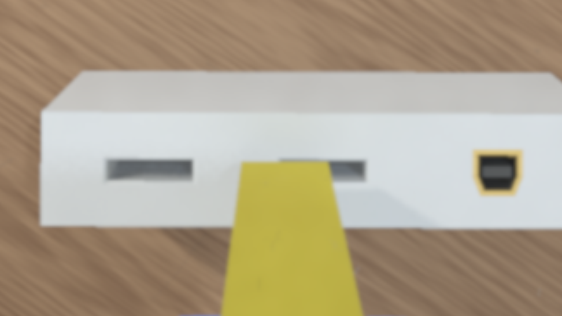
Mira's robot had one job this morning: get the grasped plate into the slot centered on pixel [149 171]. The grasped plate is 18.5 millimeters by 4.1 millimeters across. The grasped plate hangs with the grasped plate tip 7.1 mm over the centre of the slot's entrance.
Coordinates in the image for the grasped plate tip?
[284, 171]
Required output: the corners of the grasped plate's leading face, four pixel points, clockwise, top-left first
[241, 161], [327, 161], [327, 180], [241, 180]
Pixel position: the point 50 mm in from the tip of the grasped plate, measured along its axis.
[288, 248]
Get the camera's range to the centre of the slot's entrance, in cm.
23.2 cm
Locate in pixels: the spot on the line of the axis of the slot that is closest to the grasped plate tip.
[144, 181]
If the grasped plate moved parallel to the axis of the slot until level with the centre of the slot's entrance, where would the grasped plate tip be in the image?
[285, 161]
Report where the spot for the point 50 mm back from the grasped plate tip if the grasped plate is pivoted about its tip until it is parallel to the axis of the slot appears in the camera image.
[281, 266]
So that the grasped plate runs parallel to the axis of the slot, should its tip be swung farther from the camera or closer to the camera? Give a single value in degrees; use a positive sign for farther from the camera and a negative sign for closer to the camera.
-3
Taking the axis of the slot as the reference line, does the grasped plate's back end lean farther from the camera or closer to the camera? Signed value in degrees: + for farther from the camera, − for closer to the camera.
-3
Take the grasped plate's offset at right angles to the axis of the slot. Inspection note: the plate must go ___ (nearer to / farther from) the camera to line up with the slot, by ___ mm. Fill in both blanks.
Farther from, 9.7 mm
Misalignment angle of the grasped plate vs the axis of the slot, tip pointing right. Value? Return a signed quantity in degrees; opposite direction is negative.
0
